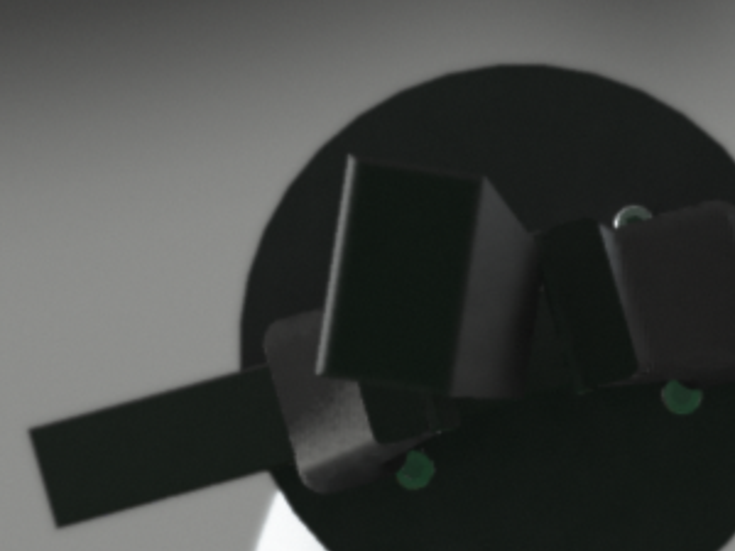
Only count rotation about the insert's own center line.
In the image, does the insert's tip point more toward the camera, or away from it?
Toward
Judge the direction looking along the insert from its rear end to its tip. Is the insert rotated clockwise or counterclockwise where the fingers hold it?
Counterclockwise
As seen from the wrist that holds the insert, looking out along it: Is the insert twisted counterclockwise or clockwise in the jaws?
Counterclockwise
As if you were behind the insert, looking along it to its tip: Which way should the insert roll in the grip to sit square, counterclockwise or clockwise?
Clockwise
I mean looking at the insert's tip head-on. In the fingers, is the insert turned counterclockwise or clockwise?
Clockwise
